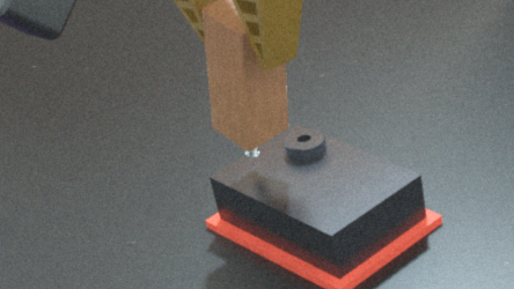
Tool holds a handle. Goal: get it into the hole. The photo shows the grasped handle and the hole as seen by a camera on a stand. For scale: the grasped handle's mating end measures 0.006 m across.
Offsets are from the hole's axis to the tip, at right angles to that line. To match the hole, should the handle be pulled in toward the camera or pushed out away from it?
Pushed out

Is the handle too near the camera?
Yes

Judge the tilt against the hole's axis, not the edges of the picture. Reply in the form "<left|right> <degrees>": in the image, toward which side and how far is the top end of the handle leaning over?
right 7

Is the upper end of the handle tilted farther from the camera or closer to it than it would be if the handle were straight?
closer

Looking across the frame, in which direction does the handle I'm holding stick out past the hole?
To the left.

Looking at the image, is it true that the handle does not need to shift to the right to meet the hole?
No
